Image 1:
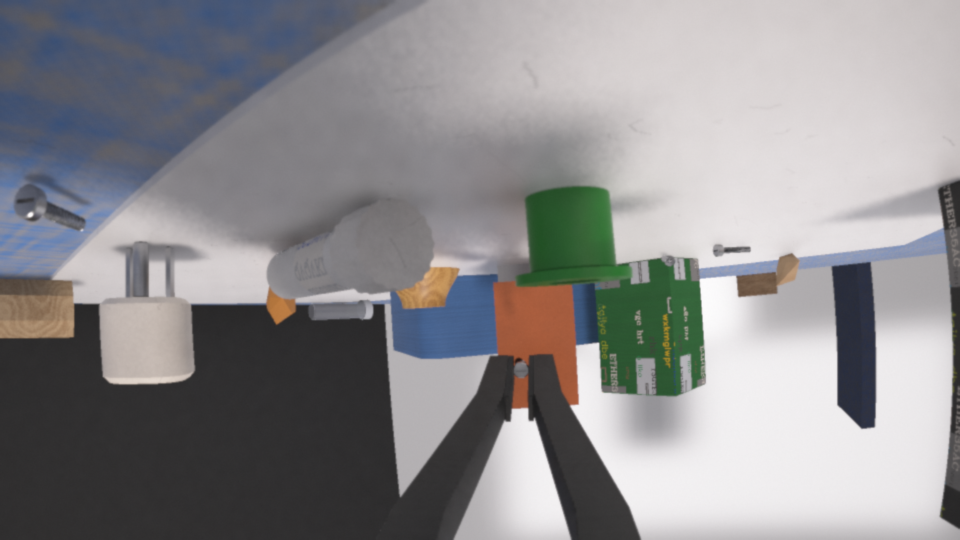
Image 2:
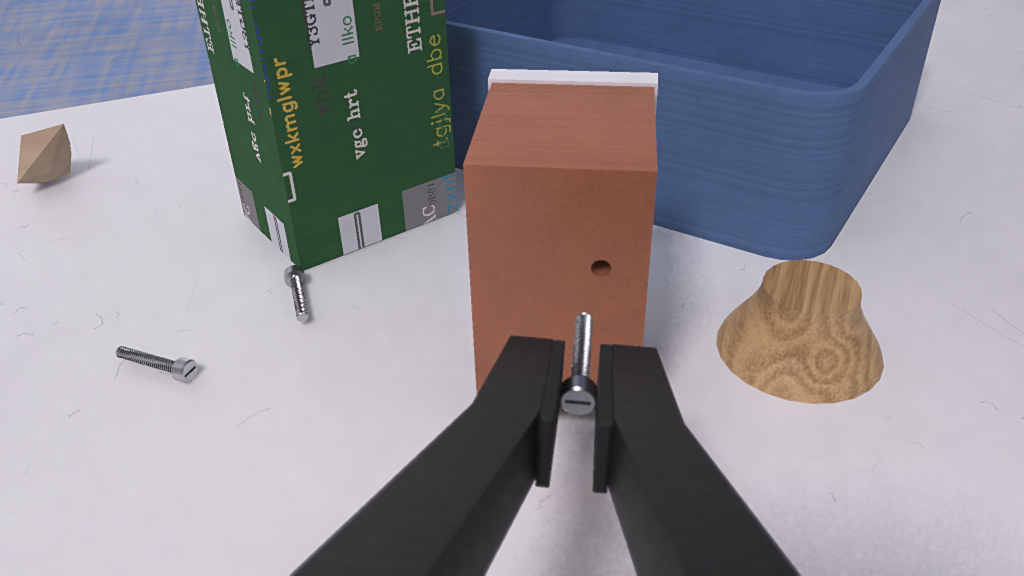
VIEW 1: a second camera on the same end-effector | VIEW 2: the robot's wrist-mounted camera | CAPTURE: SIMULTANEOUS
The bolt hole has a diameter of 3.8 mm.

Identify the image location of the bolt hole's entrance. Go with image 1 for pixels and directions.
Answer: (518, 361)

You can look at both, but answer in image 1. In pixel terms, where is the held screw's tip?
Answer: (522, 364)

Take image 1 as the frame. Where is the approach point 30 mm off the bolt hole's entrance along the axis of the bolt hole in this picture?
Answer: (515, 370)

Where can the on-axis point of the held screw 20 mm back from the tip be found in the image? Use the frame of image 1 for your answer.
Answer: (521, 370)

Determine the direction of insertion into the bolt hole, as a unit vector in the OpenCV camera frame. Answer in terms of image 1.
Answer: [0.12, 0.08, 0.99]

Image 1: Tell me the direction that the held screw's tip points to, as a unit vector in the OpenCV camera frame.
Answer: [0.12, 0.08, 0.99]

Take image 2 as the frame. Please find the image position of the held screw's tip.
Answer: (584, 319)

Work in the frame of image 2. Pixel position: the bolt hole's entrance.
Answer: (601, 268)

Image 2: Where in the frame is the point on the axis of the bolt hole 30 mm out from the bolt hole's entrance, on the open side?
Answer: (594, 375)

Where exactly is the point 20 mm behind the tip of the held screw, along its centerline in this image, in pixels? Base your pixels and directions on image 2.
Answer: (578, 398)

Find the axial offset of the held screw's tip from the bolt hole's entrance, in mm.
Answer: 15 mm

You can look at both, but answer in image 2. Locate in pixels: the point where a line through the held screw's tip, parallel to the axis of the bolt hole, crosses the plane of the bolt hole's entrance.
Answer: (588, 270)

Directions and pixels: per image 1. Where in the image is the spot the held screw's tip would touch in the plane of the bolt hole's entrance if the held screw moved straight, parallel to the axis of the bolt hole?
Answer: (524, 360)
